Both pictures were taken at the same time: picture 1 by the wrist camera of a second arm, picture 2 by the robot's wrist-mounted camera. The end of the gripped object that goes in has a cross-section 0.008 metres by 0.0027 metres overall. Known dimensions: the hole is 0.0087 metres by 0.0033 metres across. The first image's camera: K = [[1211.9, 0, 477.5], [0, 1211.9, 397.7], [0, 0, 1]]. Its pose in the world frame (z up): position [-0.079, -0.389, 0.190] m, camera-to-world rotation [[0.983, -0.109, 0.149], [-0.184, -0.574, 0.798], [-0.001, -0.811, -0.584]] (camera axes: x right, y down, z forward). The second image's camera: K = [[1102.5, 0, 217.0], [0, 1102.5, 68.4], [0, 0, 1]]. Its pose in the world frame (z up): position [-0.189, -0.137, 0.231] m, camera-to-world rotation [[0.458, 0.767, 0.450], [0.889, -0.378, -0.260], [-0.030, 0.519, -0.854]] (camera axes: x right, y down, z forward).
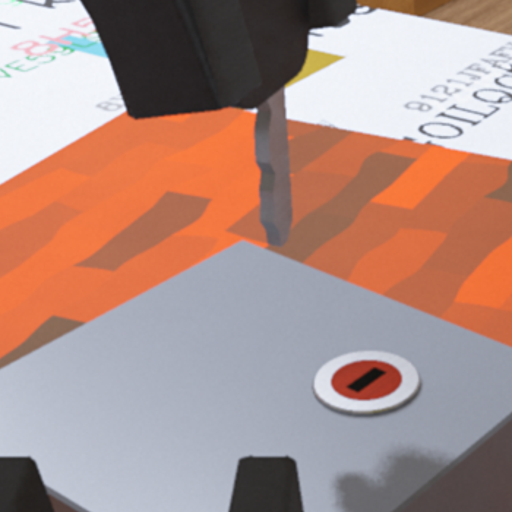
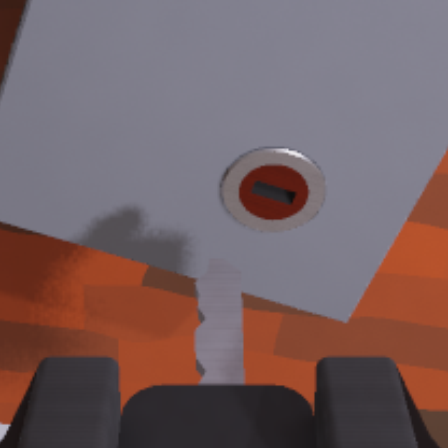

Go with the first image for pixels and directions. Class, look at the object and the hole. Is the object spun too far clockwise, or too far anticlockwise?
anticlockwise

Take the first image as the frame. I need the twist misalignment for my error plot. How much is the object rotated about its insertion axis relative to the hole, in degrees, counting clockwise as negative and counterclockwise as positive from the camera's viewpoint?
19.9°

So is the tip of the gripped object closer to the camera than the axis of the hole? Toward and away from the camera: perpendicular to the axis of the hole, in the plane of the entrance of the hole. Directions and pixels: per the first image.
Yes

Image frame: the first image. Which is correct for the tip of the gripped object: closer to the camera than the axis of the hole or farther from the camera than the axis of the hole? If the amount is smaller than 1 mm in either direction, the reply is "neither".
Closer

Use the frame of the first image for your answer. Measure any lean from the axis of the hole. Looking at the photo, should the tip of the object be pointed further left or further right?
It should be pointed further right.

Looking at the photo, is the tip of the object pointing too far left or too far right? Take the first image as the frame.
It's pointing too far left.
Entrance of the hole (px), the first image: x=366, y=379
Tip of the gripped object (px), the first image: x=277, y=242
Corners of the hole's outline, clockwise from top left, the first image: x=345, y=387, x=374, y=366, x=387, y=372, x=358, y=393
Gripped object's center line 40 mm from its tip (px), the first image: x=261, y=12
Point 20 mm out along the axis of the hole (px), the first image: x=360, y=291
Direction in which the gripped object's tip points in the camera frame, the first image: [-0.03, 0.83, 0.56]
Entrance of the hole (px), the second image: x=273, y=192
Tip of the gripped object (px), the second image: x=216, y=264
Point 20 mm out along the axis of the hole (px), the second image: x=275, y=259
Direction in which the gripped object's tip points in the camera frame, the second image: [0.00, -0.54, 0.84]
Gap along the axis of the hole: 34 mm
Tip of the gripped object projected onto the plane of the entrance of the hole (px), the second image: x=222, y=148
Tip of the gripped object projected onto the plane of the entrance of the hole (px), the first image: x=294, y=400

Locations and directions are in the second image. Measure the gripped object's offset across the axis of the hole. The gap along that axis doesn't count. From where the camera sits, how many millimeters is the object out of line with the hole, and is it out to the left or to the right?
10 mm, to the left

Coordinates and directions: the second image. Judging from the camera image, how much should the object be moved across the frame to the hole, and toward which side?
10 mm toward the right
